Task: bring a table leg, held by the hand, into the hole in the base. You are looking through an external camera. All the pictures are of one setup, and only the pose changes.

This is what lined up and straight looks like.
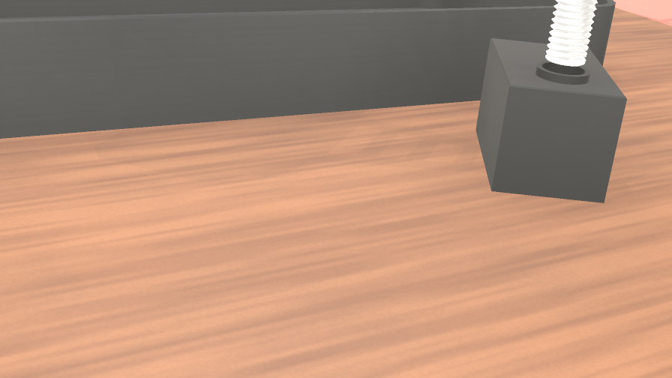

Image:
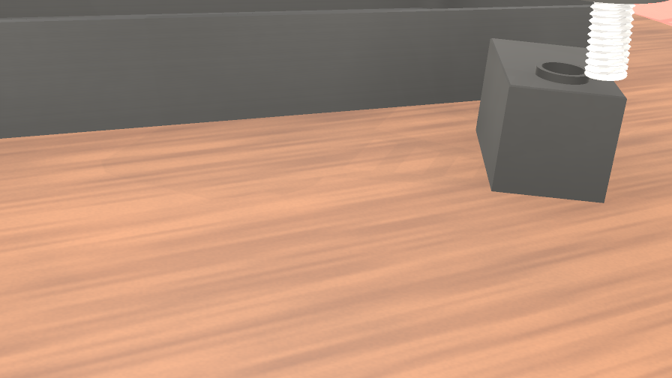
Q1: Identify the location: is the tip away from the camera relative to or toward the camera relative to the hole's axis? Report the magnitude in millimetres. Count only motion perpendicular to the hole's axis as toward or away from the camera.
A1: 8.0 mm toward

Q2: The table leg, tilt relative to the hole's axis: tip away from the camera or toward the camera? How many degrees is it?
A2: 0°

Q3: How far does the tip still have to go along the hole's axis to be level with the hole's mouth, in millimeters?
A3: 2.0 mm
